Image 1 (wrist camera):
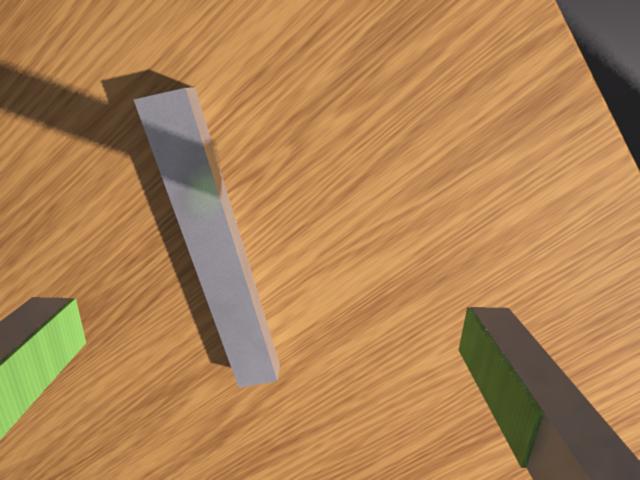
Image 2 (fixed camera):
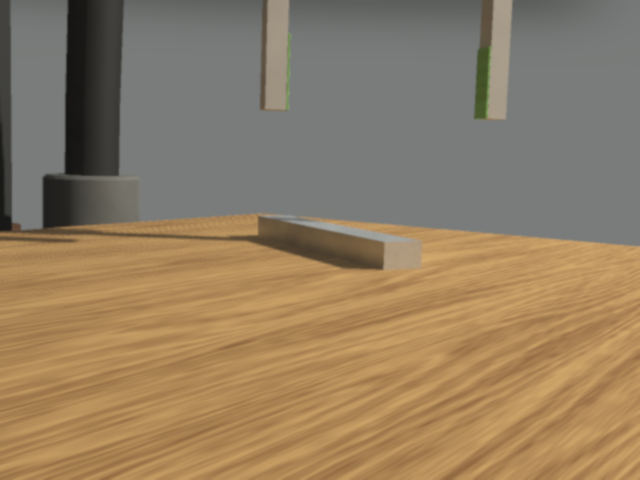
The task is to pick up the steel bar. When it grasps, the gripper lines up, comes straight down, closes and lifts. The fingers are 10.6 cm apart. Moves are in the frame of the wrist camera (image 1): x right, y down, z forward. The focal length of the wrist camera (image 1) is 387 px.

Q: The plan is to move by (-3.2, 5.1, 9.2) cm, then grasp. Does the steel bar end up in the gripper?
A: No.

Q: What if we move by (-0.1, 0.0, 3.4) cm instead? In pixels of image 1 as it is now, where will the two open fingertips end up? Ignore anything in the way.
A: (135, 301) and (424, 307)

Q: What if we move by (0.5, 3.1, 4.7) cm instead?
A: (166, 375) and (432, 380)

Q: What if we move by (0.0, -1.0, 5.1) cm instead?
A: (158, 270) and (416, 276)
